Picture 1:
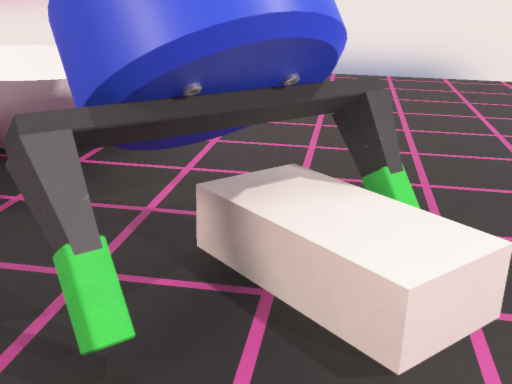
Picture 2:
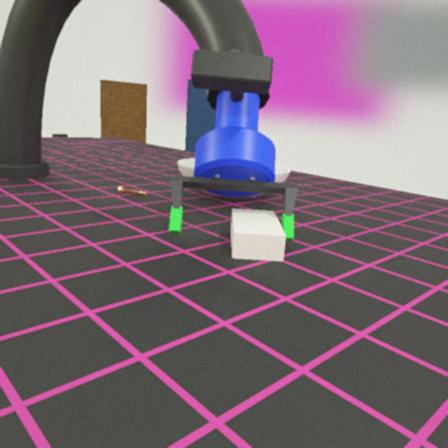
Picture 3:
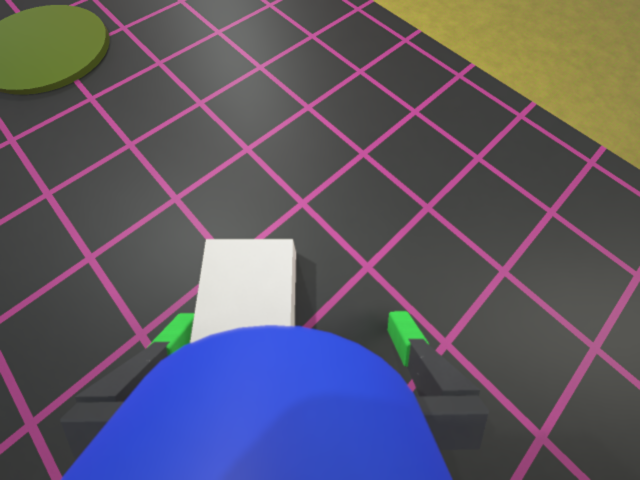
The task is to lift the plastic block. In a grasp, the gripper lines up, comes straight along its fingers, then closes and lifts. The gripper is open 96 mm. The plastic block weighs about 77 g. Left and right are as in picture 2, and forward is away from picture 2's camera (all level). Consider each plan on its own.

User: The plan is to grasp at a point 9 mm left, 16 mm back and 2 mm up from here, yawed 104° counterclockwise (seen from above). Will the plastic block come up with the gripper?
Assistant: No.

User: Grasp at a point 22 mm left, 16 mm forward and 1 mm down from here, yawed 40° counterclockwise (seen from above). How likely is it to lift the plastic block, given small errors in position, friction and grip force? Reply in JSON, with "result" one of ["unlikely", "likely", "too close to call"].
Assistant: {"result": "unlikely"}

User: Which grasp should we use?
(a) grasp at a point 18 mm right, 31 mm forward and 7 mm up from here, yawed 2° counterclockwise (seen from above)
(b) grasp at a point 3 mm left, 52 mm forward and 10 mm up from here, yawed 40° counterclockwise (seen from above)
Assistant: (a)

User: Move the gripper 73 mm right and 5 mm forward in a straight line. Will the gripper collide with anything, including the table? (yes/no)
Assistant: yes

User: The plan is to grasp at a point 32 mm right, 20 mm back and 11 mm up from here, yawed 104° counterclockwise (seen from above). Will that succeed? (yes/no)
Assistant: no

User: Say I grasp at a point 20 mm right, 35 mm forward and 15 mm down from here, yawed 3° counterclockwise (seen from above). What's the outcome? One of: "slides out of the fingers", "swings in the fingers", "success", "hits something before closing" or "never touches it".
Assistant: hits something before closing

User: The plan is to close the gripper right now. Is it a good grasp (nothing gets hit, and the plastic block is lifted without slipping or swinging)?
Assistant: Yes

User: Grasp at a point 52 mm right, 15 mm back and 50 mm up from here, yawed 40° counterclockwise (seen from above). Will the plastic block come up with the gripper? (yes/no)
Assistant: no

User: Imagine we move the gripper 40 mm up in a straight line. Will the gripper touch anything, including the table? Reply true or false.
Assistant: false

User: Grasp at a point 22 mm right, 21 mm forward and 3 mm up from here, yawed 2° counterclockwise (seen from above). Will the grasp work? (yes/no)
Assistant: yes
